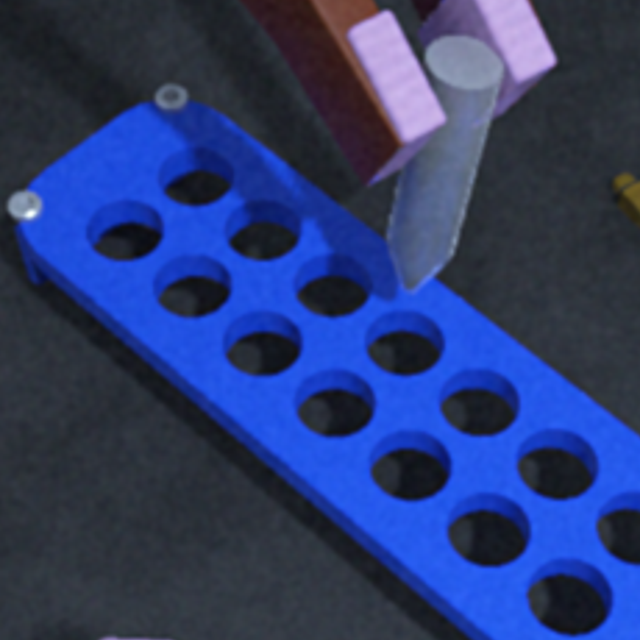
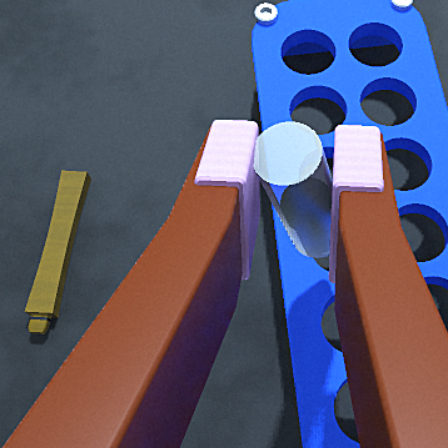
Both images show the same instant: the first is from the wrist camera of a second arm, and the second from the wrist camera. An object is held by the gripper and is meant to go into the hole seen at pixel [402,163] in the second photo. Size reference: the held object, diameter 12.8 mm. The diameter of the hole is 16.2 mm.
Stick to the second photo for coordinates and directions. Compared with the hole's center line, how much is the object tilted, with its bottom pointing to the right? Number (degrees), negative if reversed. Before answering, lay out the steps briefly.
Bottom at [325, 248]
50 mm back along its center line: [286, 152]
If it were straight, that would be at [329, 151]
The difference has a component of 41.5 px to the left
At about 5.62 px/mm, that's 41.5 / 5.62 = 7.4 mm
Its upper end leans asin(7.4 / 50) = 9° that way, so its bottom points to the right
=> 9

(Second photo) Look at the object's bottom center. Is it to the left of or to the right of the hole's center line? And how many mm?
15.9 mm left

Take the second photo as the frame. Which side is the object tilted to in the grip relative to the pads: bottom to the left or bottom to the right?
Right

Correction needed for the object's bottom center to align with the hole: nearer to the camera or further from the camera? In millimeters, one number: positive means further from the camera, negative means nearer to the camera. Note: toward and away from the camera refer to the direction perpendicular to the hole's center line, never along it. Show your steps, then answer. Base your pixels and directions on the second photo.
The second photo: bottom at [325, 248], hole at [402, 163]
The first photo: bottom at [409, 287], hole at [410, 465]
Let g be the gap along the axis, d the offset away from the second photo's camera, and s the offset to the right in the second photo
s ≈ -15.9 mm
In the second photo it looks -24.0 mm out along the axis: 0.46 g + 0.88 d + 0.08 s = -24.0
In the first photo it looks 33.8 mm out along the axis: 0.53 g - 0.7 d - 0.48 s = 33.8
Solving: g = 9.0 mm, d = -30.5 mm
=> 30.5

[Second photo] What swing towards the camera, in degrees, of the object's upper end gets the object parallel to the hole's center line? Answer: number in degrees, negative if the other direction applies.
-1
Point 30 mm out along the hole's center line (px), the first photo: [421, 370]
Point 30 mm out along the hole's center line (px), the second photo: [416, 106]
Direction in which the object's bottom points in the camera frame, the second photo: [0.10, 0.46, 0.88]
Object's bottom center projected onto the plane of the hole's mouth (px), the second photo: [325, 260]
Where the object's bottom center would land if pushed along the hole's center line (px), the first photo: [406, 317]

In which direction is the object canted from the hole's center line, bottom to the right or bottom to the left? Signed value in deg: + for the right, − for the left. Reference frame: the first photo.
-6

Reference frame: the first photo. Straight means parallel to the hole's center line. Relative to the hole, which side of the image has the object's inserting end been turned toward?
Left
